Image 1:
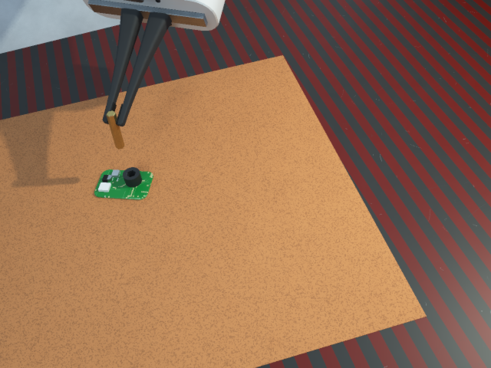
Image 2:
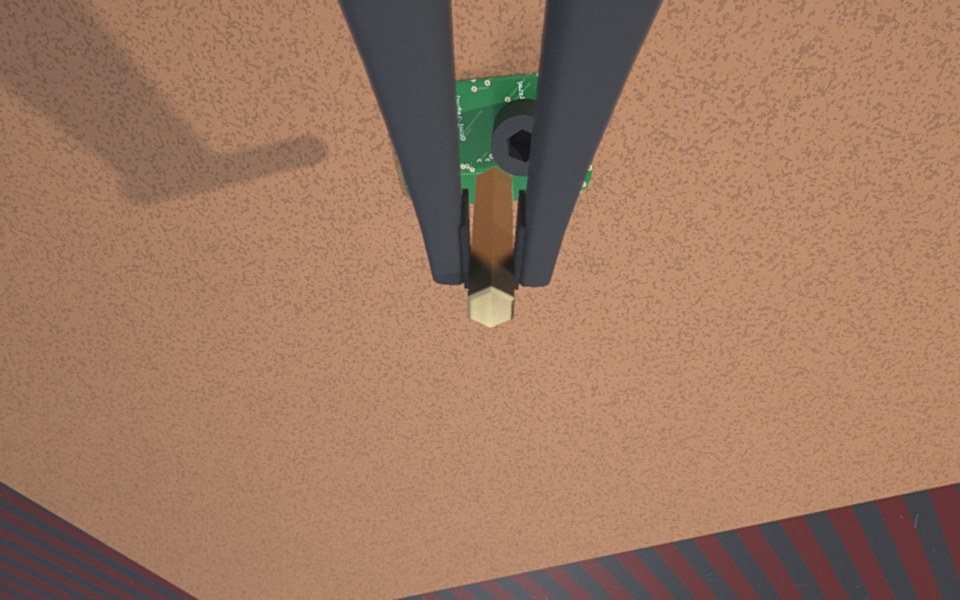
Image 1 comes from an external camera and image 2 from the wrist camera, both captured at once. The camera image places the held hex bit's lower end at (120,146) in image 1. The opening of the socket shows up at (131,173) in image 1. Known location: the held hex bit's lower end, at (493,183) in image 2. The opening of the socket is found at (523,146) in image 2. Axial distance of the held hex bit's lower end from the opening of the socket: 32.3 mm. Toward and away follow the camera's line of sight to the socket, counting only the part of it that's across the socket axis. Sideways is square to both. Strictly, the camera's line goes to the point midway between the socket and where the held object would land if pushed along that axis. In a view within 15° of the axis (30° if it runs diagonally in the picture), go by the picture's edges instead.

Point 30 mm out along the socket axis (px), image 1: (124,153)
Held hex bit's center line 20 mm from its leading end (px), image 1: (116,132)
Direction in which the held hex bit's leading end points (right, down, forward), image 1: [0.03, 0.65, 0.76]
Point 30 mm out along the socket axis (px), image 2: (520,202)
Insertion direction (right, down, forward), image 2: [0.08, -0.63, 0.77]
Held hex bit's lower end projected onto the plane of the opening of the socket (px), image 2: (501,125)
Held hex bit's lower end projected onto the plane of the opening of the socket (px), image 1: (127,168)

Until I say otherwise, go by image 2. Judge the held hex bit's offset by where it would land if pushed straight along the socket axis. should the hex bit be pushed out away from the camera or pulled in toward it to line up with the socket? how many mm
pushed out away from the camera, 6 mm

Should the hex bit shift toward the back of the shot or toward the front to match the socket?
Toward the back

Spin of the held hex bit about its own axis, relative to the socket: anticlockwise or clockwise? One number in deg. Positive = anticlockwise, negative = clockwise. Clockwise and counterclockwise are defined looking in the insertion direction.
-8

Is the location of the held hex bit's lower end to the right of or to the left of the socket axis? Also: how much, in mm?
6 mm left

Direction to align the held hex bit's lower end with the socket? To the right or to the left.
Right

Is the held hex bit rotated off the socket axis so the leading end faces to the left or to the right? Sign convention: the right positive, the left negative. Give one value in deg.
-3

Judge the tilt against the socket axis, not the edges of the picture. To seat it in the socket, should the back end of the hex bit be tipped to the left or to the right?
left

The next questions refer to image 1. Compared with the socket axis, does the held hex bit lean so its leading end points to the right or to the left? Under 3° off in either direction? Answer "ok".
ok

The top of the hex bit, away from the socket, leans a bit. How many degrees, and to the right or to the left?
2° to the right
